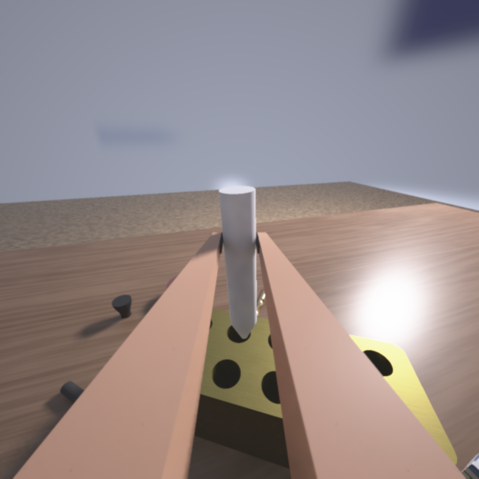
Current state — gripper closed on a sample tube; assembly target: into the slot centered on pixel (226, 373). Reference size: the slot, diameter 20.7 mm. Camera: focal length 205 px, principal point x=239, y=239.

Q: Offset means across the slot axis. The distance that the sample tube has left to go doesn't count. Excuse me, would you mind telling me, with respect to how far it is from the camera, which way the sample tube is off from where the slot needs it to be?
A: Too far from the camera
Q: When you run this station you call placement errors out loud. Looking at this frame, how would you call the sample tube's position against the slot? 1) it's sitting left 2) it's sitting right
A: 2
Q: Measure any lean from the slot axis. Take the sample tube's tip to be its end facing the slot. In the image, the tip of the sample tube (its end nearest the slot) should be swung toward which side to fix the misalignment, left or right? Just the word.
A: left
